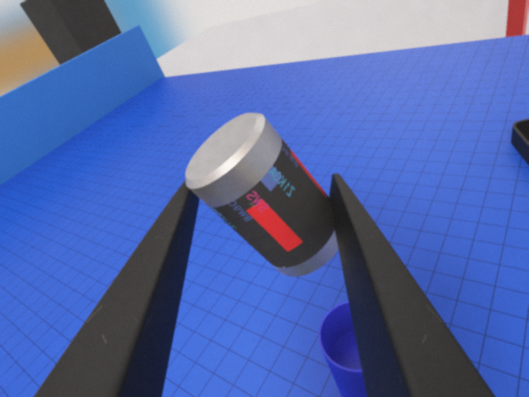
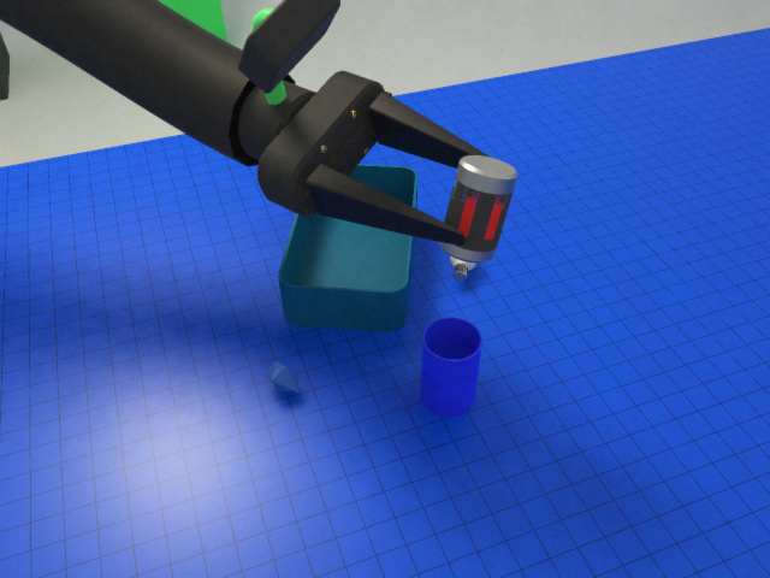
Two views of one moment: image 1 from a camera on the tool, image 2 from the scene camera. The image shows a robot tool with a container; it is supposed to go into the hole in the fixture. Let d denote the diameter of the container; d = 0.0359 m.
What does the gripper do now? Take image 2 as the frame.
Swing the container's rear end 9° left and 17° to the near side, pivoting on its leading end. Move the container 3 mm left and 7 mm to the near side. Then guide it straight in.

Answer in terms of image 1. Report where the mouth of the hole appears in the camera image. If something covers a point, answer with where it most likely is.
(356, 333)

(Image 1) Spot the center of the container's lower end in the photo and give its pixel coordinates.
(310, 242)

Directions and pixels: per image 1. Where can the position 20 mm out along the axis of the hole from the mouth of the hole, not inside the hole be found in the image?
(349, 312)

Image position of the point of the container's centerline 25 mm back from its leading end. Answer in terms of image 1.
(275, 204)

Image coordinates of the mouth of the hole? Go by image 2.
(452, 338)

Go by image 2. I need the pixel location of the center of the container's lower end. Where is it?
(466, 251)

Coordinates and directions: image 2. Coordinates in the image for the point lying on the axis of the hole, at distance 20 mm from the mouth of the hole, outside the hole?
(454, 318)

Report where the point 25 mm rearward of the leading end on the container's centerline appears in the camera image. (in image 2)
(475, 215)

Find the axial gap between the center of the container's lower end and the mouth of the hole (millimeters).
75

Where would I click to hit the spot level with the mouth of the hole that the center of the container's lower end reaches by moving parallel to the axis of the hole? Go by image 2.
(458, 332)

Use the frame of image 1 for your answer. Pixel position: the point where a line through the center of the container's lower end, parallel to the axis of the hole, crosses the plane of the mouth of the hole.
(342, 335)
